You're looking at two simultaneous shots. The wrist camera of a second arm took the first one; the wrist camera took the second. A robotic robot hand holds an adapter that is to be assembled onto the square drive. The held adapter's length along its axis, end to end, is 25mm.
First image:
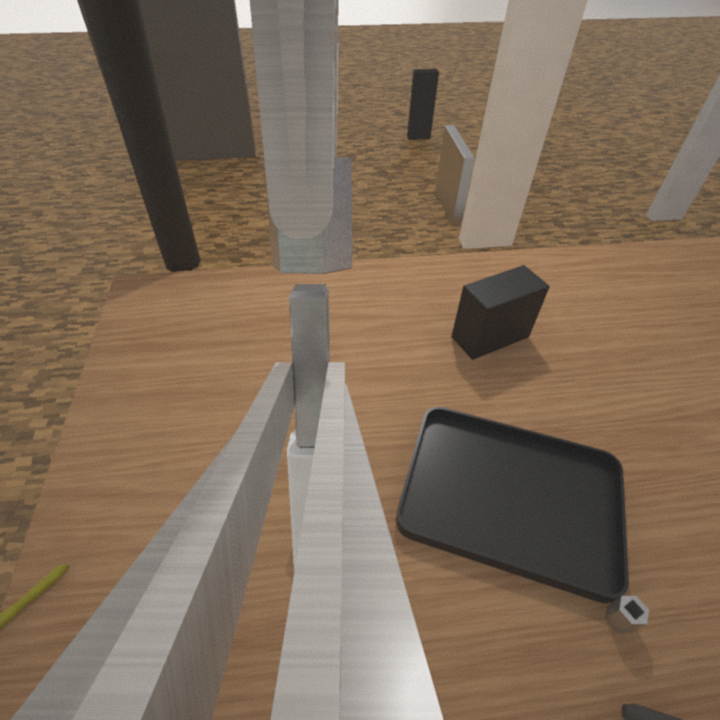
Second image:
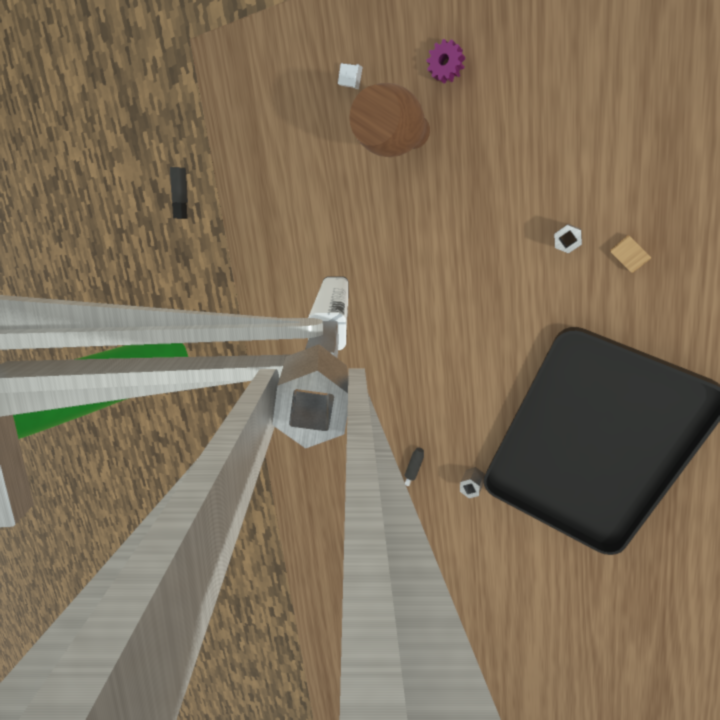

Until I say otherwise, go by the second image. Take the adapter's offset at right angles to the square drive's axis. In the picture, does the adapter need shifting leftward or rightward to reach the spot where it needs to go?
It needs shifting rightward.
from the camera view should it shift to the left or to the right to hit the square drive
to the right
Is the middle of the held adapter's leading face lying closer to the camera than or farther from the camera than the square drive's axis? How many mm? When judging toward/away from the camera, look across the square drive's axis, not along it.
1 mm farther
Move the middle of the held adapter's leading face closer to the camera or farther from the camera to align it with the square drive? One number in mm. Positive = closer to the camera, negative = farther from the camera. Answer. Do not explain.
1
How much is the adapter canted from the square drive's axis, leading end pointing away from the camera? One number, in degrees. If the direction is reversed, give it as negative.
1
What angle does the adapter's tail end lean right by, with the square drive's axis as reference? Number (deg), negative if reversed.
3
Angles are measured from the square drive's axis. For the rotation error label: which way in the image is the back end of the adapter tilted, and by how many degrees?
Right, 3°
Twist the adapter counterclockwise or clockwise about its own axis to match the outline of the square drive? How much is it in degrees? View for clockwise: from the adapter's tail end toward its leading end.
10° counterclockwise
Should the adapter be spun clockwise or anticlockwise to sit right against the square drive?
anticlockwise
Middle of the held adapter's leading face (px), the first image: (311, 267)
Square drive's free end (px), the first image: (309, 287)
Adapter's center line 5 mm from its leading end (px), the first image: (310, 247)
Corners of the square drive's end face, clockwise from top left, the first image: (295, 283), (325, 283), (324, 291), (292, 291)
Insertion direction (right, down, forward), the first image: [0.00, 0.92, 0.39]
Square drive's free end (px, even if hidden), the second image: (319, 369)
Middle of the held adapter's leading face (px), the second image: (314, 377)
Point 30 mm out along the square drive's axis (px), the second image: (310, 408)
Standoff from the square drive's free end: 5 mm
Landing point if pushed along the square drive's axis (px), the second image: (315, 371)
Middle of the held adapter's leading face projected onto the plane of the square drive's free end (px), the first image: (312, 288)
